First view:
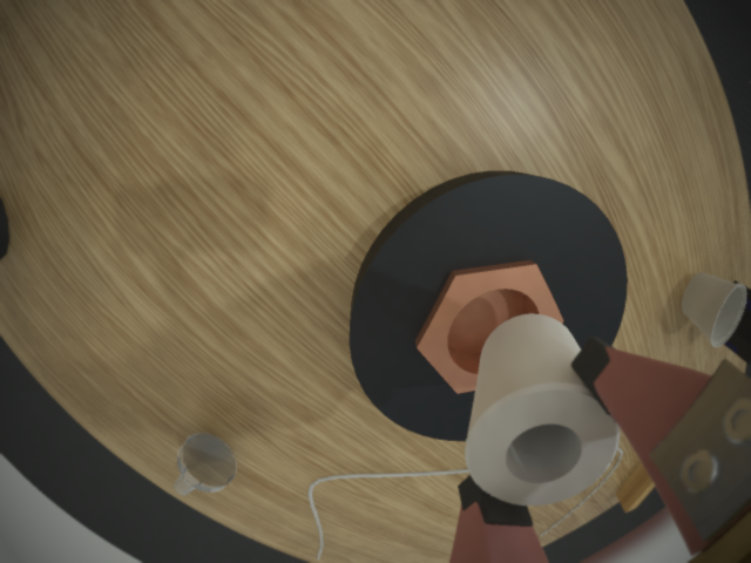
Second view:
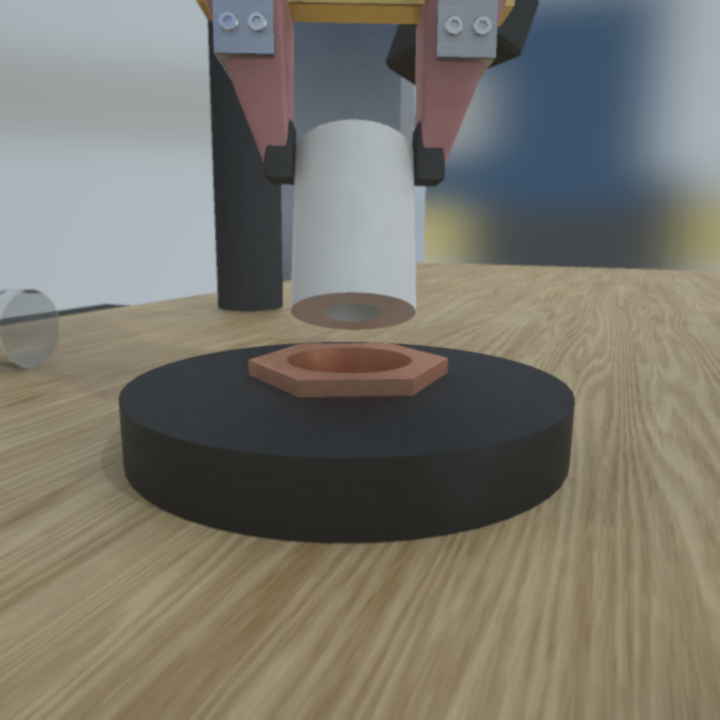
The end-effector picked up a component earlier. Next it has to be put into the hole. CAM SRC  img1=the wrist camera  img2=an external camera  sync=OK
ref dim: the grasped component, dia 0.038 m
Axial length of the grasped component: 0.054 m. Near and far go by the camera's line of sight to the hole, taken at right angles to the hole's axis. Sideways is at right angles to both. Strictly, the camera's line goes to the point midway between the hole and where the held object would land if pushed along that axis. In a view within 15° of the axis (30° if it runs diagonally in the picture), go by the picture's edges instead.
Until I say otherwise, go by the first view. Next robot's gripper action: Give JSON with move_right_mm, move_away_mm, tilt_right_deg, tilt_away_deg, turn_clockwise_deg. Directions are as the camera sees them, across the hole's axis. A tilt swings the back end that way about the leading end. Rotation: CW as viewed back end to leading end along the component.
{"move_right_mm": -4.8, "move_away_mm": -7.7, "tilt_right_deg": 10, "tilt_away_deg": 23, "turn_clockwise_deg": 0}
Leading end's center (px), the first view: (529, 362)
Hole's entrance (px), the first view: (495, 334)
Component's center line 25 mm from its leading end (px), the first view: (535, 395)
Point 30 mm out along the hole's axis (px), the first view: (525, 381)
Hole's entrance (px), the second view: (349, 359)
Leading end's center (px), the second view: (353, 312)
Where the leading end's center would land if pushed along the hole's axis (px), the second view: (353, 365)
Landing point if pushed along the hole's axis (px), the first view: (513, 339)
